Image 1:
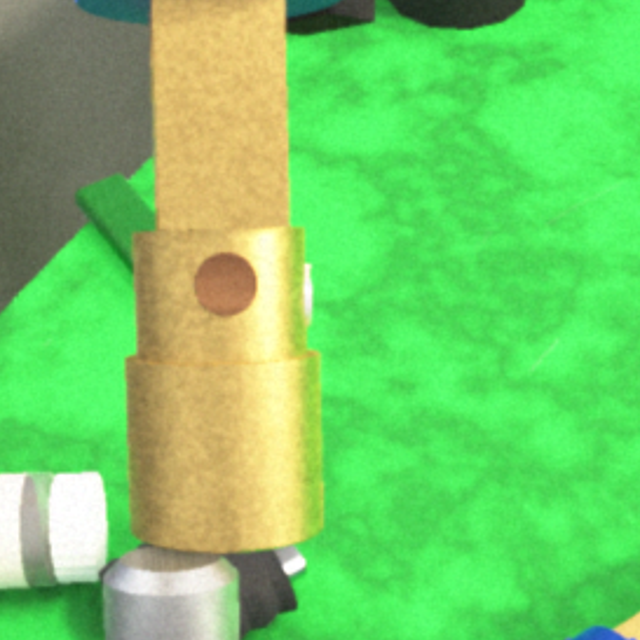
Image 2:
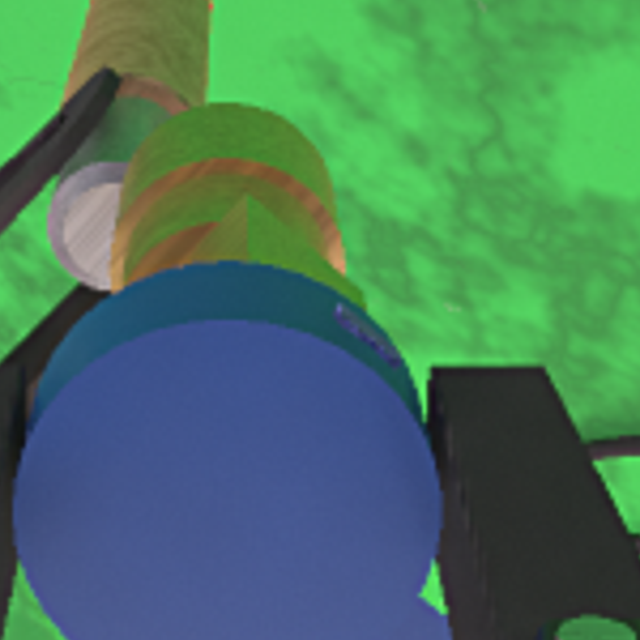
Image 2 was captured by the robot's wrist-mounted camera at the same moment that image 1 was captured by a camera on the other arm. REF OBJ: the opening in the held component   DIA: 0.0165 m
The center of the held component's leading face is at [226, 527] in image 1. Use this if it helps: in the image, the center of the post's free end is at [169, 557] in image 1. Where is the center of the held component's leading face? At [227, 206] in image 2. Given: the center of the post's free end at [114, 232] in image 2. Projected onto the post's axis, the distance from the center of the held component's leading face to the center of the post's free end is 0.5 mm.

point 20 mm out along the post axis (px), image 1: [164, 387]
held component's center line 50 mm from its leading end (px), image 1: [214, 129]
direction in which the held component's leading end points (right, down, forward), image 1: [0.03, 1.00, 0.07]
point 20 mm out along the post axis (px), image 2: [104, 294]
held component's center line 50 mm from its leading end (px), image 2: [227, 376]
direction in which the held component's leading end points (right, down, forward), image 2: [0.00, -0.41, 0.91]
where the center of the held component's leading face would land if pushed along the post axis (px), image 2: [227, 205]
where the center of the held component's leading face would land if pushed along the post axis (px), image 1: [226, 531]

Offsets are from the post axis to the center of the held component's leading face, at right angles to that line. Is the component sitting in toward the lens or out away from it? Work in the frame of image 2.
in

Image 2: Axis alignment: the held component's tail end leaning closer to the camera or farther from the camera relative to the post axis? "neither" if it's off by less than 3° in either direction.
neither

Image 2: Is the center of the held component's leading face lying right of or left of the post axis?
right
